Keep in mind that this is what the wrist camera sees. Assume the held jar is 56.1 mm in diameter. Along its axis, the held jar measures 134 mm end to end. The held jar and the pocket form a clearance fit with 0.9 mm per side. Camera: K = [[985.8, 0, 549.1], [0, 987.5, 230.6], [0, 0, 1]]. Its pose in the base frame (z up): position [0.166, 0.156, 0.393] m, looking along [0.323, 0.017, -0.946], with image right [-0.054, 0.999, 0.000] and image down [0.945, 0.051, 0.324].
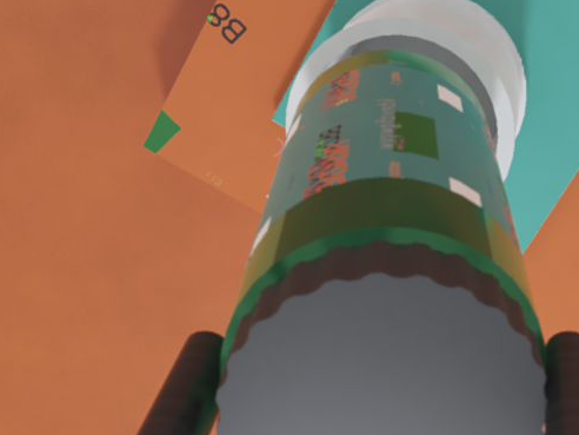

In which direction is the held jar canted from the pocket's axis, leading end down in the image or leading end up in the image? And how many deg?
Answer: up, 5°
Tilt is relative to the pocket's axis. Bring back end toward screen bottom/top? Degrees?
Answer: Toward screen top, 5°
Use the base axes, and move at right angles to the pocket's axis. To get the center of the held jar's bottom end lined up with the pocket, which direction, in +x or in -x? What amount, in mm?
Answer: -x, 0.4 mm
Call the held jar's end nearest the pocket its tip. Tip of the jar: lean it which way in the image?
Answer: Right
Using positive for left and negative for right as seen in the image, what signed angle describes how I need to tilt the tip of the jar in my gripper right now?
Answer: -8°
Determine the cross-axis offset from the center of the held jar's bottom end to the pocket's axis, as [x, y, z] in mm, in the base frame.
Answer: [-0.4, 0.7, 0.0]
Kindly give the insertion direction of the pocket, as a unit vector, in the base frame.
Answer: [0.00, 0.00, -1.00]
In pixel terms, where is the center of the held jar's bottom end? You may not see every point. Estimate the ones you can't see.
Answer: (391, 145)
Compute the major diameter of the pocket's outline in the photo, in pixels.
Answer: 198 px
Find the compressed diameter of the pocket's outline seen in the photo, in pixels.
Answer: 187 px
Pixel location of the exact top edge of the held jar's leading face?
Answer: (386, 55)
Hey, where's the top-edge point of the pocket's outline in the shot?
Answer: (395, 34)
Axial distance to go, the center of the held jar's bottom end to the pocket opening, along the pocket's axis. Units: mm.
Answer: 13.0 mm
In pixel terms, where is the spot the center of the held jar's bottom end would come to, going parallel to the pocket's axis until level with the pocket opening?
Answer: (398, 134)
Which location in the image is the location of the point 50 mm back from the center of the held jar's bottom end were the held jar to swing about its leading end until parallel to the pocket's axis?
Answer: (359, 196)
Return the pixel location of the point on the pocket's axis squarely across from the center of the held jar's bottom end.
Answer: (393, 144)
